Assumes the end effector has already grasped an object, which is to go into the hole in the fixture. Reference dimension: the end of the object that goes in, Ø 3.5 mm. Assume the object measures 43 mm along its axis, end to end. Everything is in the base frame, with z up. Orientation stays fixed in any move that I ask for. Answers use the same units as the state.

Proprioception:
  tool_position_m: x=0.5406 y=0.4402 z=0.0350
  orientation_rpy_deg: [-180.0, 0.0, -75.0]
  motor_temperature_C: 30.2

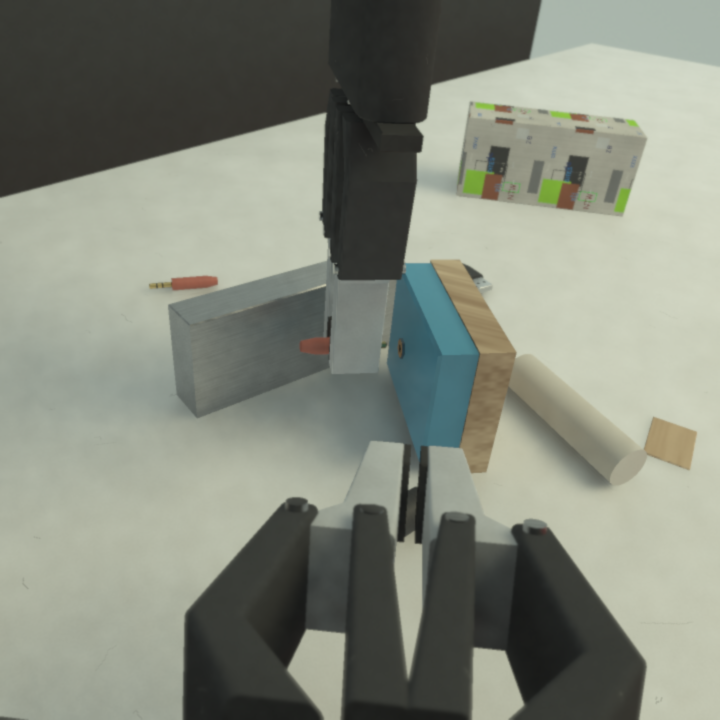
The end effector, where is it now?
x=0.5406 y=0.4402 z=0.0350
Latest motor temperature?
30.2 C
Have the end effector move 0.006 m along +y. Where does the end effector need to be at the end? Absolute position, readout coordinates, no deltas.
x=0.5406 y=0.4462 z=0.0350
